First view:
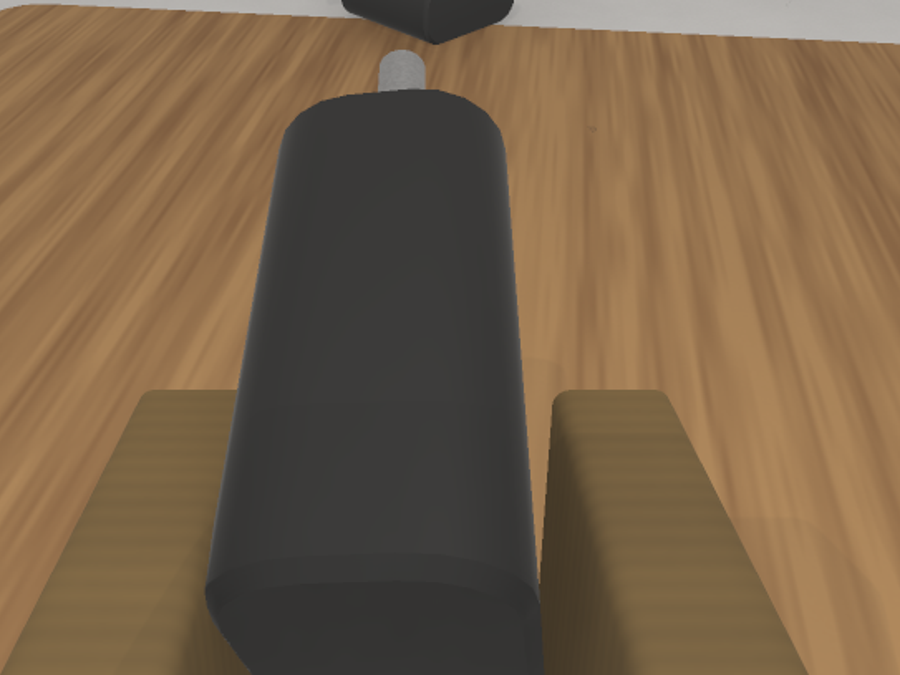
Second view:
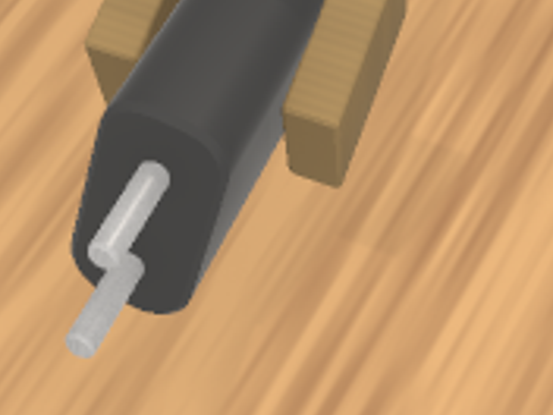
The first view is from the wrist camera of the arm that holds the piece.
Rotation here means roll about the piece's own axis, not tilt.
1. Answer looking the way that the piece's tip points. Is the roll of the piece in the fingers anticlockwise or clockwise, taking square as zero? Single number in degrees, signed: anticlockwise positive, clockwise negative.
7.6
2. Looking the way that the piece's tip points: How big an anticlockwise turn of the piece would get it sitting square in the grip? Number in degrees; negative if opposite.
-7.6
